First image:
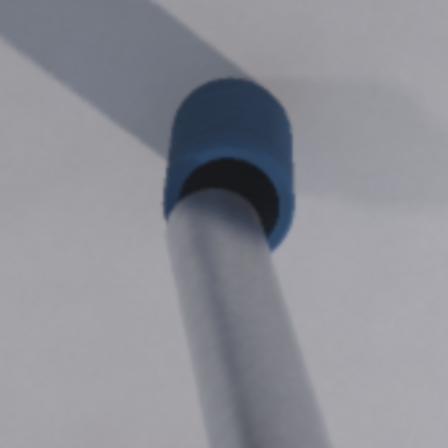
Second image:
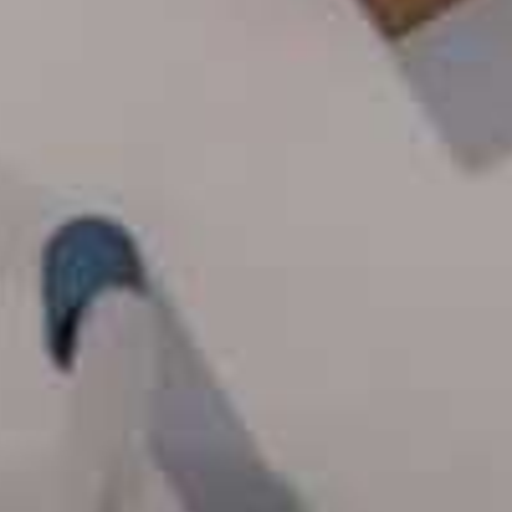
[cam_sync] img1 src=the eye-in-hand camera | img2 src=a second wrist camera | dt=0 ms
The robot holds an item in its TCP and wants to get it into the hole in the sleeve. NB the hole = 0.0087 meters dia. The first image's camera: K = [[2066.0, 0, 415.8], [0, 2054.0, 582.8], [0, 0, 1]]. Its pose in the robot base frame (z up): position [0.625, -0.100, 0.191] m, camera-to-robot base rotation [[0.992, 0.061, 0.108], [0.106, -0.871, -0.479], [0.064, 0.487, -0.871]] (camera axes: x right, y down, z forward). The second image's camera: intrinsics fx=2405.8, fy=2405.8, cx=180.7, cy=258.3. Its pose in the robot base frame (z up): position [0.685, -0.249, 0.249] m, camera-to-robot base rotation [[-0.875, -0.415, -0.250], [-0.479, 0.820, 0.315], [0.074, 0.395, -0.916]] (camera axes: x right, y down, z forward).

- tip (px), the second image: (118, 325)
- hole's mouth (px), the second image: (97, 337)
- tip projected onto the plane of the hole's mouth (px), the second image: (117, 323)
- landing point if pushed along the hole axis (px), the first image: (213, 232)
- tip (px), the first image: (213, 234)
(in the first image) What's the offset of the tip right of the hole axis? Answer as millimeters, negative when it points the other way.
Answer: -1.2
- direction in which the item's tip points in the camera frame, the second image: [0.02, -0.33, 0.94]
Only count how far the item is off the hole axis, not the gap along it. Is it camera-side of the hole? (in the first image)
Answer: No.
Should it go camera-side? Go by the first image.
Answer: Yes.
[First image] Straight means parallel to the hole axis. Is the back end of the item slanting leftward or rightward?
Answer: It slants rightward.
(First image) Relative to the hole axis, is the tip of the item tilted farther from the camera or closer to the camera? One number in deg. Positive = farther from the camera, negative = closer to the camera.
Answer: -1
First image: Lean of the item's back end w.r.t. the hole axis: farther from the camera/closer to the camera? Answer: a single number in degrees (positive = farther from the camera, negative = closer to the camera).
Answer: 1
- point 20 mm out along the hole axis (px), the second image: (106, 424)
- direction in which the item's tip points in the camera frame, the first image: [-0.18, -0.50, 0.85]
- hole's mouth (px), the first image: (228, 206)
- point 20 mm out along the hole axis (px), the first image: (225, 290)
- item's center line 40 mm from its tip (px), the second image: (97, 486)
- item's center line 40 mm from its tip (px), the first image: (268, 440)
